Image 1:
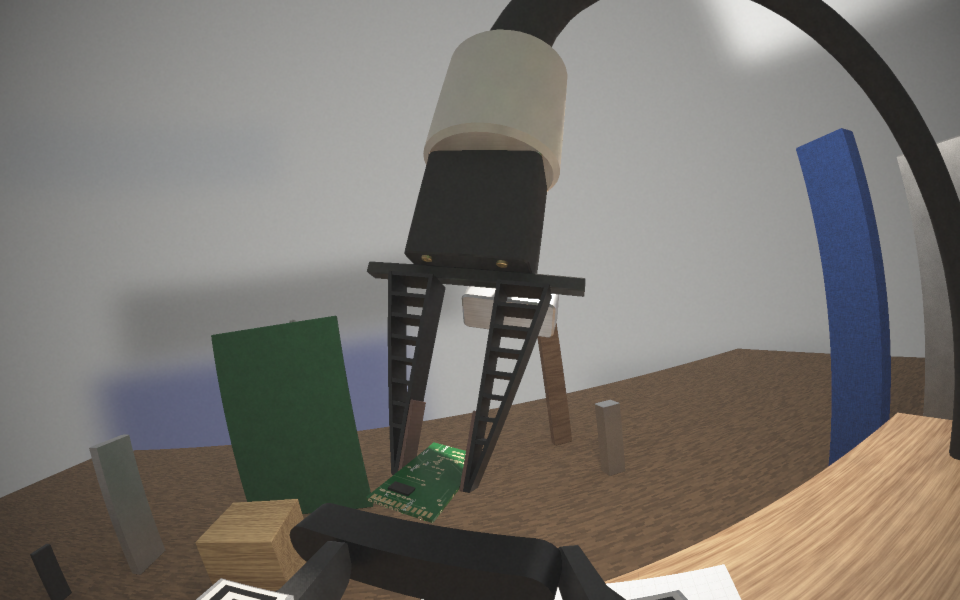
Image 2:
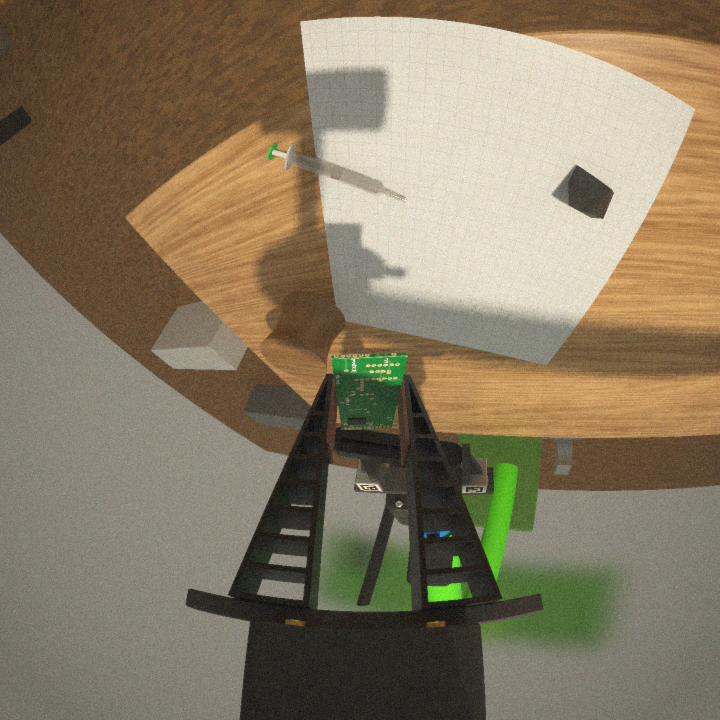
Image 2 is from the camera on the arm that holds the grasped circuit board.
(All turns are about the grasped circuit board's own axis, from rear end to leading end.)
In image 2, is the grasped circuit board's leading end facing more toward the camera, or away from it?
Away
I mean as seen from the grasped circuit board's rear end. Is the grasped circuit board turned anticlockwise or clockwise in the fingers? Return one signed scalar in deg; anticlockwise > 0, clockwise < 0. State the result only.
4
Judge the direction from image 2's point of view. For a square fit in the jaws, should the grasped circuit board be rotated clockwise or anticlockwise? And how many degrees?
Clockwise, 4 degrees
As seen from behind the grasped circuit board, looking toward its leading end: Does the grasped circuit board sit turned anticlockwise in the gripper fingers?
Yes
